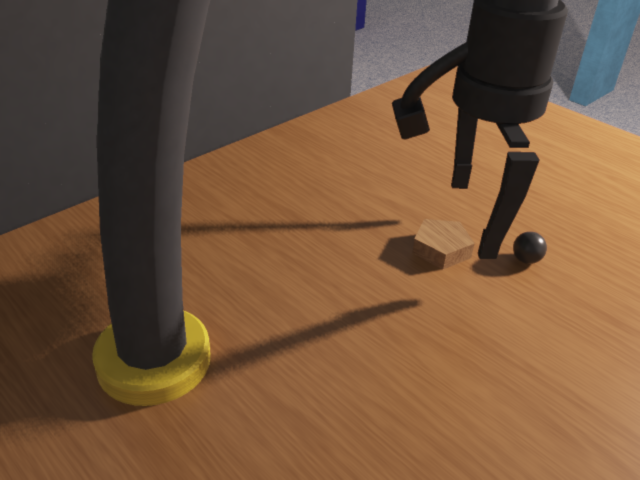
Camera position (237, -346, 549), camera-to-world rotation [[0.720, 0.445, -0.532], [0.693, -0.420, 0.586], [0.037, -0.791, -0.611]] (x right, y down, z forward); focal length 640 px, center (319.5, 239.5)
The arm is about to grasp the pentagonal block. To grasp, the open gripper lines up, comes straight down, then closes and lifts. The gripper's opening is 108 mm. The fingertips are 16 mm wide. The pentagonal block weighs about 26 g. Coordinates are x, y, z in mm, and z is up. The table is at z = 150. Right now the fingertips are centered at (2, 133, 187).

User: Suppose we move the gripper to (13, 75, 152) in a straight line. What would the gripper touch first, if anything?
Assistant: The pentagonal block
